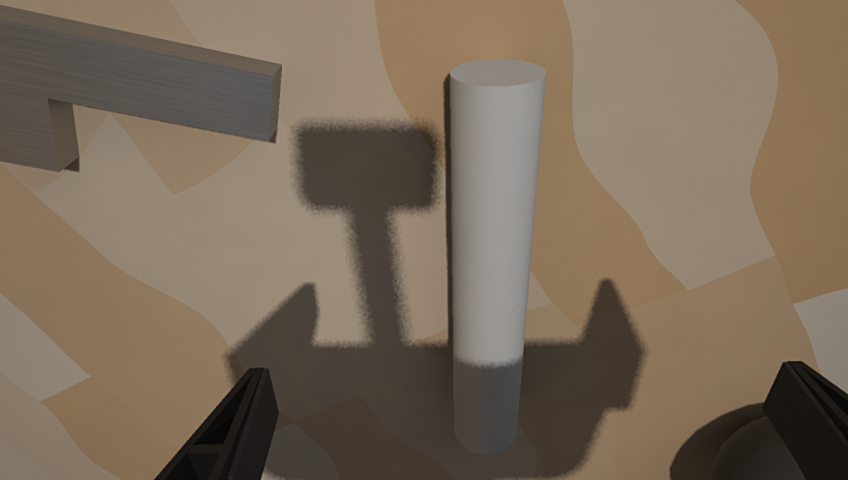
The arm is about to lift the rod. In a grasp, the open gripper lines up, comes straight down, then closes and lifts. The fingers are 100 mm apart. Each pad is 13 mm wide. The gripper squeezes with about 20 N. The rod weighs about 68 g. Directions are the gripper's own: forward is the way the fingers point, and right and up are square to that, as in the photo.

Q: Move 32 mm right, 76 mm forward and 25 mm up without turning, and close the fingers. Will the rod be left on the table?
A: No.

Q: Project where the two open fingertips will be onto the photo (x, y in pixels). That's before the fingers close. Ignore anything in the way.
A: [428, 130] and [771, 124]

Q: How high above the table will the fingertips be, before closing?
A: 9 mm

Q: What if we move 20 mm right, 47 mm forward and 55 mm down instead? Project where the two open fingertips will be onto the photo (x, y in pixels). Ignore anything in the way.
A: [394, 397] and [700, 393]

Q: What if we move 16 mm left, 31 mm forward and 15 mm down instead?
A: [251, 340] and [630, 335]
